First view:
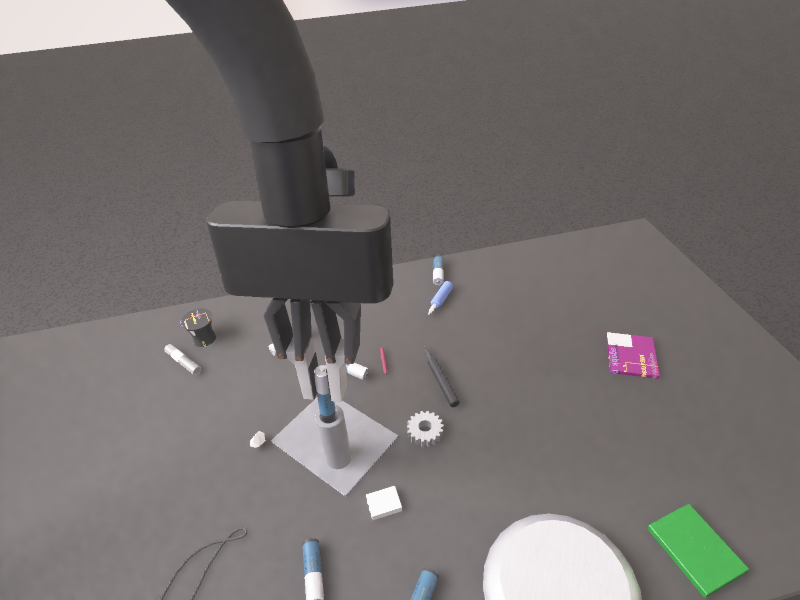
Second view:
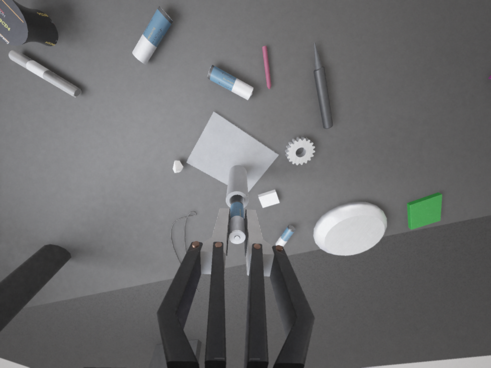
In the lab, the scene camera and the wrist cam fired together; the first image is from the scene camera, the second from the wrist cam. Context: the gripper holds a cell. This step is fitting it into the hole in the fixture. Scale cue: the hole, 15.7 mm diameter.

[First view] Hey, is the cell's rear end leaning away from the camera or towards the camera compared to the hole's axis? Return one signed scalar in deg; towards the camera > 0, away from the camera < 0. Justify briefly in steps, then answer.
If it were straight, the cell would be seen about 38° from end-on
It's seen about 45° from end-on
Its rear end leans 45 - 38 = 7° away from the camera, so its leading end points towards the camera
Answer: -7
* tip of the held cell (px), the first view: (327, 412)
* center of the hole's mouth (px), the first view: (329, 415)
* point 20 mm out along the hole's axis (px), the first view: (326, 401)
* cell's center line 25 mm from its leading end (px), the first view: (325, 392)
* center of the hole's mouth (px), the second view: (237, 200)
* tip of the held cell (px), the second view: (237, 206)
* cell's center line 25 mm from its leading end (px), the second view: (237, 219)
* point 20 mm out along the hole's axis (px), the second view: (236, 212)
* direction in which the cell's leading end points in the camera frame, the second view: [-0.02, -0.38, 0.92]
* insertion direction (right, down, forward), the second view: [0.00, -0.50, 0.87]
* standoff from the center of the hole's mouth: 7.2 mm
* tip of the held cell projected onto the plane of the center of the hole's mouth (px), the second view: (237, 202)
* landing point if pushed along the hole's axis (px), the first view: (328, 417)
